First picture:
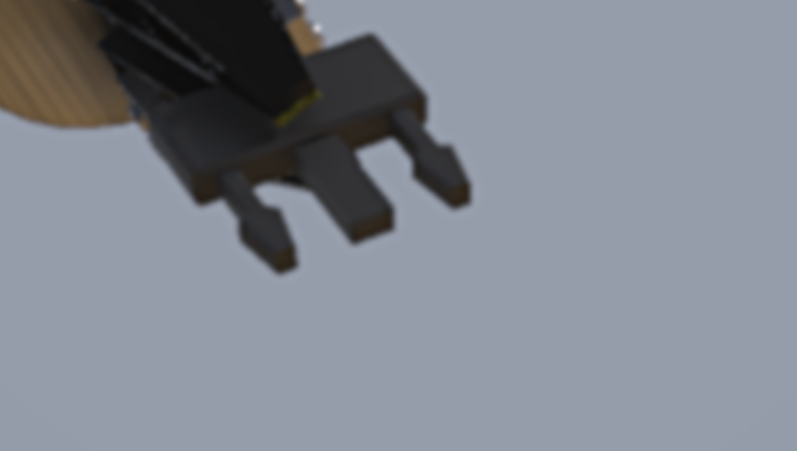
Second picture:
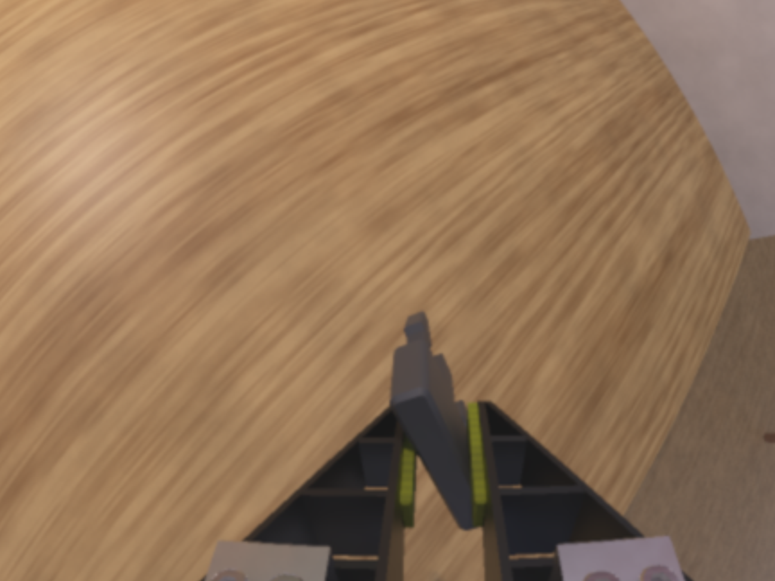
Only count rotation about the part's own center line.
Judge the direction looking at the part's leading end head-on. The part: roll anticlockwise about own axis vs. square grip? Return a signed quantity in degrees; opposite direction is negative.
-20
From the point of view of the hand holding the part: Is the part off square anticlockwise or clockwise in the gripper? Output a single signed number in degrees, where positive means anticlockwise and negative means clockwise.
20
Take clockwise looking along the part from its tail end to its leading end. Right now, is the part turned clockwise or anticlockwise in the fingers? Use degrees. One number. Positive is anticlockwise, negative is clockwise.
20
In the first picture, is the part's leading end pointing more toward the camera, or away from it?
Toward
